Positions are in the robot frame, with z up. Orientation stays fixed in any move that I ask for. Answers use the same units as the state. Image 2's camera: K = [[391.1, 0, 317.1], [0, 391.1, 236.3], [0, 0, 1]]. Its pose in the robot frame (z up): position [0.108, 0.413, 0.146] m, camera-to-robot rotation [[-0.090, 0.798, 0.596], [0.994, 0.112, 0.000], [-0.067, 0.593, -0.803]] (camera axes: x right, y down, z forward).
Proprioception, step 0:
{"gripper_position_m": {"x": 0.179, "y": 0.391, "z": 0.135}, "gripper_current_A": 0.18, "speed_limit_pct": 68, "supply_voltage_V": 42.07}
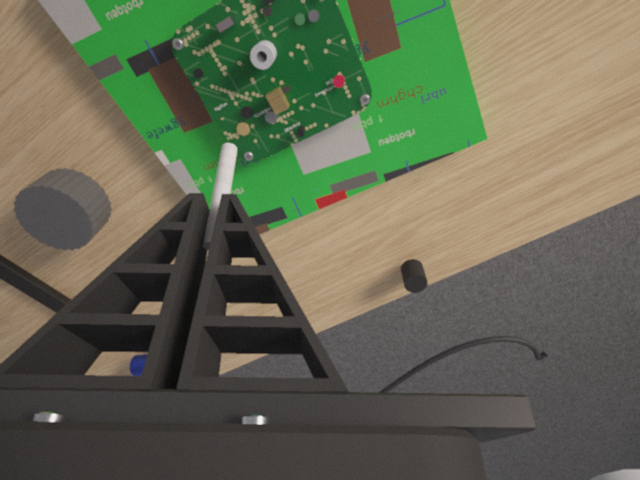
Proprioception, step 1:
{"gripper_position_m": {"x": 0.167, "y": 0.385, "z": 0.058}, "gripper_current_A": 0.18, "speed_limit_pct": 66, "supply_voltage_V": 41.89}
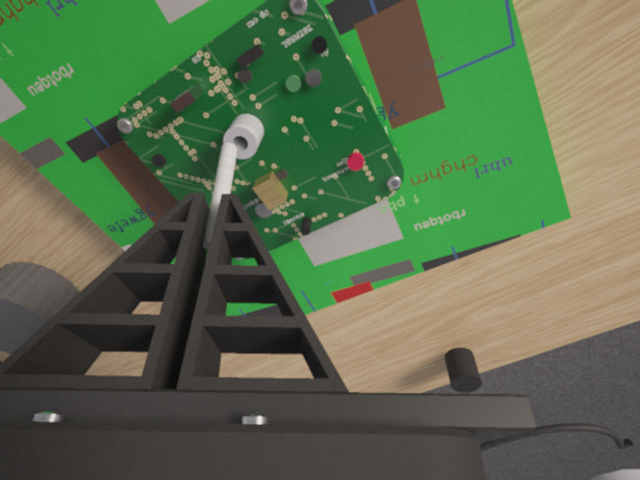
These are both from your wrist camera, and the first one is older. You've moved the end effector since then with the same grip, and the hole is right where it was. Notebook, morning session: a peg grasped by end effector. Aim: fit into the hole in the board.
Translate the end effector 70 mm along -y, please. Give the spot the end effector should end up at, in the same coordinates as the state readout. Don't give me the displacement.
{"x": 0.167, "y": 0.315, "z": 0.058}
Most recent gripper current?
0.18 A
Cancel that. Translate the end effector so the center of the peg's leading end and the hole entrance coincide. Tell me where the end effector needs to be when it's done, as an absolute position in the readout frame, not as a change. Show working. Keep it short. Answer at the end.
Now at {"x": 0.167, "y": 0.385, "z": 0.058}
Move by {"x": 0.000, "y": 0.002, "z": -0.005}
x: 0.167 + 0.000 = 0.167
y: 0.385 + 0.002 = 0.387
z: 0.058 - 0.005 = 0.053
Answer: {"x": 0.167, "y": 0.387, "z": 0.053}
